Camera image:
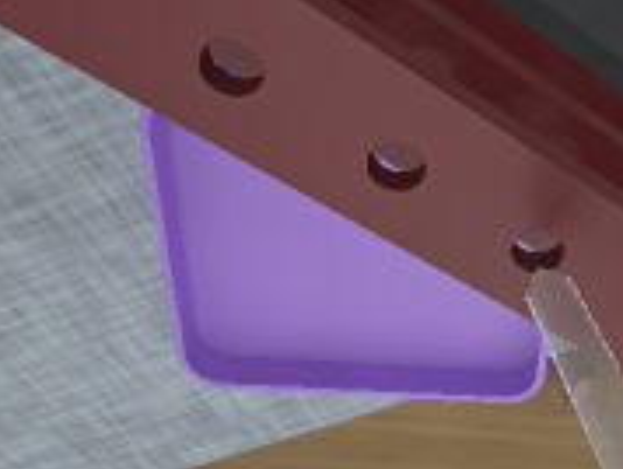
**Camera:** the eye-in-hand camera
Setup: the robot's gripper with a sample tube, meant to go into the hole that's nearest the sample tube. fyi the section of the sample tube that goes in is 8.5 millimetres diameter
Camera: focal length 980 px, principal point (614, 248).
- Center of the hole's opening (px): (537, 252)
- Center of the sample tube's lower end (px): (540, 273)
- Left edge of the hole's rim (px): (511, 252)
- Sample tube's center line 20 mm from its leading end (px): (568, 329)
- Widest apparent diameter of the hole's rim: 53 px
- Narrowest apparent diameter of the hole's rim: 42 px
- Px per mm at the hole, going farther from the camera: 4.3
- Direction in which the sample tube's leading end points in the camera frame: [-0.29, -0.43, 0.86]
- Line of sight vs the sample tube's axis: 30.1°
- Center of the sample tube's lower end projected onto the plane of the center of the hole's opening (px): (540, 252)
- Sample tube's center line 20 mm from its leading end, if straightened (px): (541, 350)

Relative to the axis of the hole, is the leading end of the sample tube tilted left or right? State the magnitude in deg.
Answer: 12.6° left

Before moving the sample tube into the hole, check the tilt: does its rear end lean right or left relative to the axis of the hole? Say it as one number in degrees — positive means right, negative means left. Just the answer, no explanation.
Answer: 12.6

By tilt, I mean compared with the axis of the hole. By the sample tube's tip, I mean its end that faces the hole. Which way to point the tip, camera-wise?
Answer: Toward the camera.

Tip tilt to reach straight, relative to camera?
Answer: 11.1° toward the camera.
